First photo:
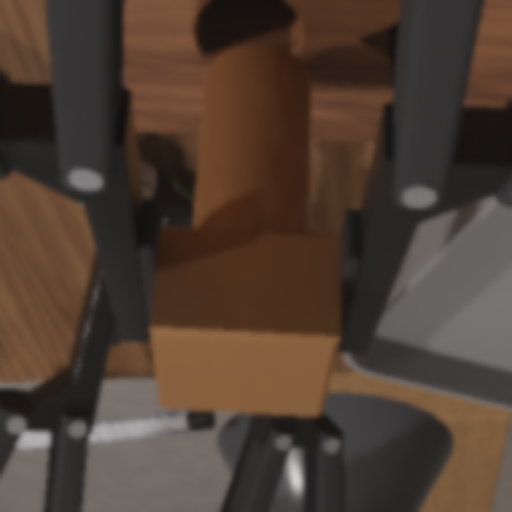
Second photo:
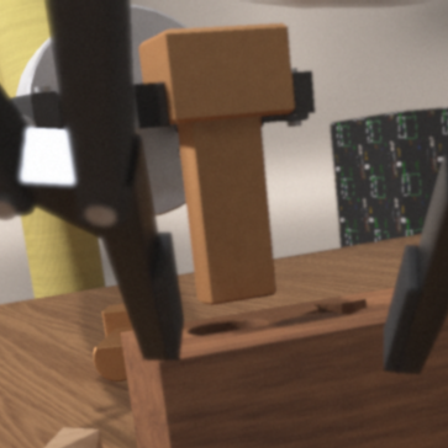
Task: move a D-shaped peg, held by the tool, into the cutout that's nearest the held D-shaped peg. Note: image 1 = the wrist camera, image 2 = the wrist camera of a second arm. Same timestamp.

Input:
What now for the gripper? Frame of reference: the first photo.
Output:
Swing the D-shaped peg's back end 3.0° closer to the camera, pivoting on its tip. Move the D-shaped peg 2 mm left and 4 mm closer to the camera. Then push it straight in.

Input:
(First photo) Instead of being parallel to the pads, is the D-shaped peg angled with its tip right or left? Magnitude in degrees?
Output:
0.0°

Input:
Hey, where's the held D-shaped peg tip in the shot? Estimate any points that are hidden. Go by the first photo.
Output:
[258, 80]

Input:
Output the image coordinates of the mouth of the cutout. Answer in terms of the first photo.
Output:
[248, 34]

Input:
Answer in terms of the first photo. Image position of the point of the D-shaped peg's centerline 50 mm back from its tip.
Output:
[247, 295]

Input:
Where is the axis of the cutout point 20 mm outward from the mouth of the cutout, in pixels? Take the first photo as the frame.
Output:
[244, 107]

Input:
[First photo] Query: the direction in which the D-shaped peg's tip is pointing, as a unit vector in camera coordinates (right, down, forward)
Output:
[0.05, -0.89, 0.46]

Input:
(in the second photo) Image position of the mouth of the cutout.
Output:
[227, 327]

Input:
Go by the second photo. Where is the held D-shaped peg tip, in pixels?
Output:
[237, 297]

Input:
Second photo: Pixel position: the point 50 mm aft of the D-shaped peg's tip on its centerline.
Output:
[216, 102]

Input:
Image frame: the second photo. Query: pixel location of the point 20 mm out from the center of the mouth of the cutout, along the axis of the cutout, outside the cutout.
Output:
[218, 254]

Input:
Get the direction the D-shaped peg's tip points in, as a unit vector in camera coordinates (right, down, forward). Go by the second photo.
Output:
[0.09, 0.96, 0.28]

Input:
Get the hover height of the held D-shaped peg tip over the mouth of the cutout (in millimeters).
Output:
8 mm

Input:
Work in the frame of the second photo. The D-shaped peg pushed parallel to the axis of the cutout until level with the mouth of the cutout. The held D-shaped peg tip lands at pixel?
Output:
[240, 327]

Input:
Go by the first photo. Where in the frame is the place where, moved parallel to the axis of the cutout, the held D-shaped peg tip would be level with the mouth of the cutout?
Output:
[259, 50]
